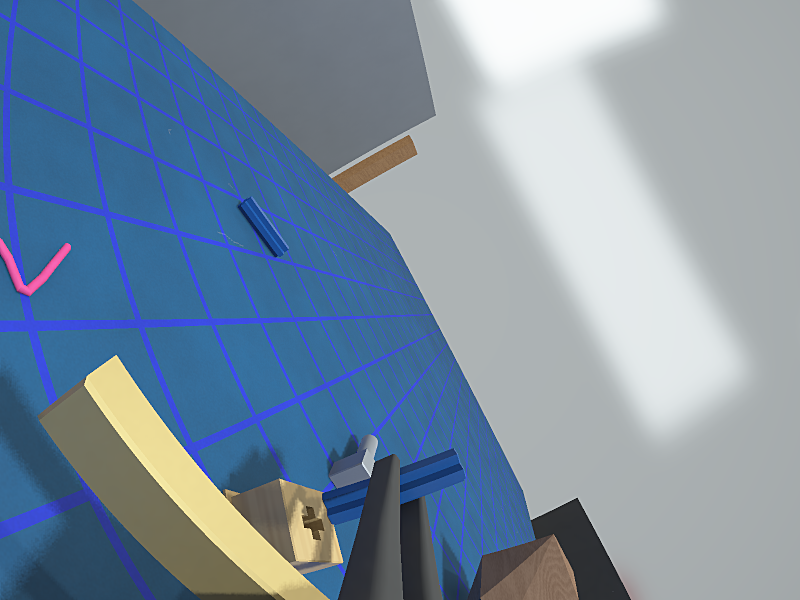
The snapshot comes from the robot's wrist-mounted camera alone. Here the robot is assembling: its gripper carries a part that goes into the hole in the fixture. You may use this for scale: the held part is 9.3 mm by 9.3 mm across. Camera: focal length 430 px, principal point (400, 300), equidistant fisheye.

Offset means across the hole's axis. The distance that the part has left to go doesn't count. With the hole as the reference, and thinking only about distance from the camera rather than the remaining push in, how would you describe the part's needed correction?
Further from the camera

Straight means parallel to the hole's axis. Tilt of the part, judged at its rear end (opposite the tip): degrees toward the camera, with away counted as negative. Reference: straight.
-18°

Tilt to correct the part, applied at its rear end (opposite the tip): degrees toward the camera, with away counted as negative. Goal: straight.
18°

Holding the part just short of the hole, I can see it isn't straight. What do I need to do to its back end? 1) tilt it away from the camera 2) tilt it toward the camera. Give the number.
2

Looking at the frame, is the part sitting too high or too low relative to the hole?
Too high
